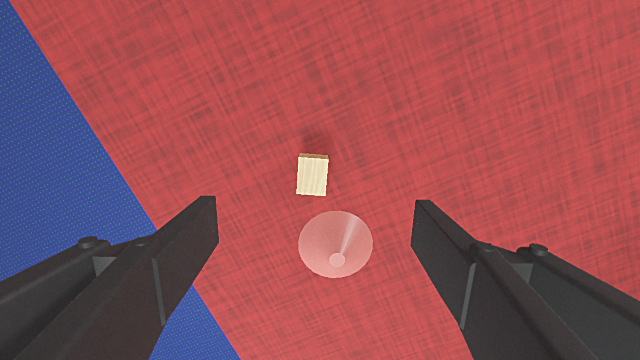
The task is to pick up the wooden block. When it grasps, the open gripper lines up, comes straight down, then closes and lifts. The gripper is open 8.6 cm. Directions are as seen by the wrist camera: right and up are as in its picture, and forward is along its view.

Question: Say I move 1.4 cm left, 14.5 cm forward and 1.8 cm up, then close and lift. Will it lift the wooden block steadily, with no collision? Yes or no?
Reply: Yes
